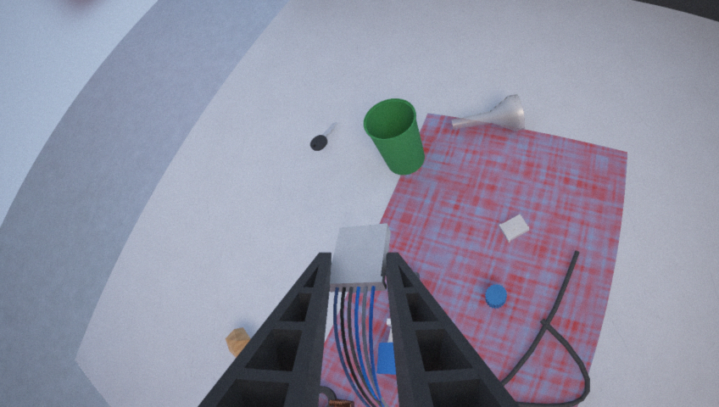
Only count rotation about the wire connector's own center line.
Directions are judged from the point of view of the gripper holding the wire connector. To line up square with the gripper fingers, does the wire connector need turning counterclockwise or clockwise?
Clockwise
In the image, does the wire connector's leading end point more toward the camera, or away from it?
Away
